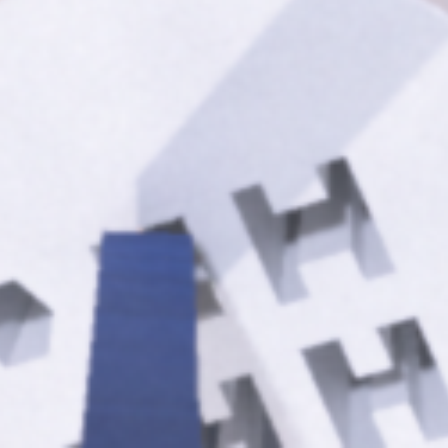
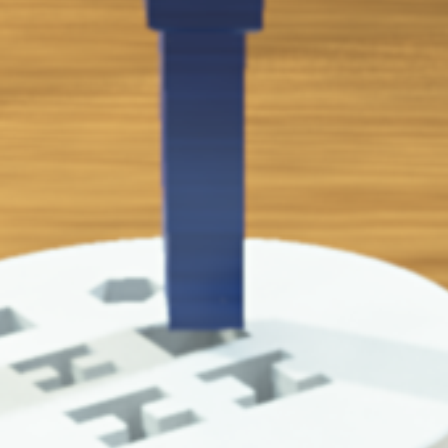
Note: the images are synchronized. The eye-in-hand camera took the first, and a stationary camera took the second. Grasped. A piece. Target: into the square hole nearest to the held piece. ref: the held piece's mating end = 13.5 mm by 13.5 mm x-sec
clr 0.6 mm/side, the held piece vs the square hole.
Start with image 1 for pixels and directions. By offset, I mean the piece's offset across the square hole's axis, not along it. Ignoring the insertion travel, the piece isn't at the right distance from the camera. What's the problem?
It's too close to the camera.
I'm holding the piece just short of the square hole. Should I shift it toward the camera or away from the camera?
I should shift it away from the camera.
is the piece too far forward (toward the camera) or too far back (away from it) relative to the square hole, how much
too far forward, 2 mm
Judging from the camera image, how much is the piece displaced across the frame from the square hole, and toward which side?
2 mm toward the left
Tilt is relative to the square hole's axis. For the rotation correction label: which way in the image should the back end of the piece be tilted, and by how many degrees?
Left, 7°
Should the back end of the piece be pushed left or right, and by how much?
Left, 7°
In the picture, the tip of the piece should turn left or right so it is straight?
right
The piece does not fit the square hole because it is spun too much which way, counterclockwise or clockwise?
clockwise
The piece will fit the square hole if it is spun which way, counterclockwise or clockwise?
counterclockwise
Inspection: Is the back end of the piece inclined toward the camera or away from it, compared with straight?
The back end is inclined 6° toward the camera.
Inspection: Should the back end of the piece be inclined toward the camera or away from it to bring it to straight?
The back end should be inclined 6° away from the camera.
